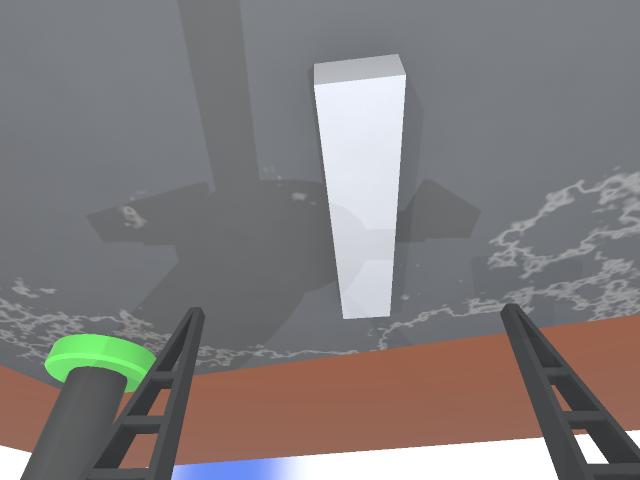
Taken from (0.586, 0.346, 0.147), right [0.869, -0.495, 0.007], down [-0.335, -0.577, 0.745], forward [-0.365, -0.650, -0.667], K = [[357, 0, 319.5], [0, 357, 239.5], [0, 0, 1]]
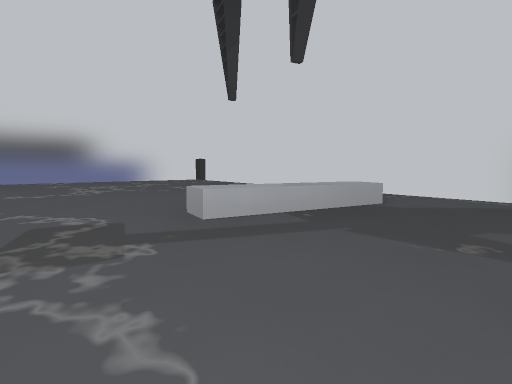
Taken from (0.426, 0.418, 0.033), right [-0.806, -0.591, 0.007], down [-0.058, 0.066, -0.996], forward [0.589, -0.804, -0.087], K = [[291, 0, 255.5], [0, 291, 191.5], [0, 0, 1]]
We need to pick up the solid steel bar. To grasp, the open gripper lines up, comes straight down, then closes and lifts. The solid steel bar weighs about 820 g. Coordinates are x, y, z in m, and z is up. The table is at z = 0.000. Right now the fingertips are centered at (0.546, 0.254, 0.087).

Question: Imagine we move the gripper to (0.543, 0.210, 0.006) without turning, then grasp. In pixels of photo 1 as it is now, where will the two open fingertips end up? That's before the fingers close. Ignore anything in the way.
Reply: (285, 219) and (459, 217)

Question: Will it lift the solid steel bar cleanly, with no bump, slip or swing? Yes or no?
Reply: Yes

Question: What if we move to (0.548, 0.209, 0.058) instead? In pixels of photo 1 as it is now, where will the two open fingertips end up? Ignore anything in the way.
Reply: (288, 296) and (499, 294)

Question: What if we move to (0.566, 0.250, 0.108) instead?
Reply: (254, 367) and (613, 363)

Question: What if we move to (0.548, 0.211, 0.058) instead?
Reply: (286, 295) and (499, 293)

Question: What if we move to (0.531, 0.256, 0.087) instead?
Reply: (163, 320) and (453, 317)

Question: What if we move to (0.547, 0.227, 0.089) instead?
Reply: (256, 346) and (519, 343)

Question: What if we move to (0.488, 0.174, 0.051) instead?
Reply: (238, 343) and (400, 341)

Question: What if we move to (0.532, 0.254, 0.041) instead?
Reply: (200, 224) and (428, 221)
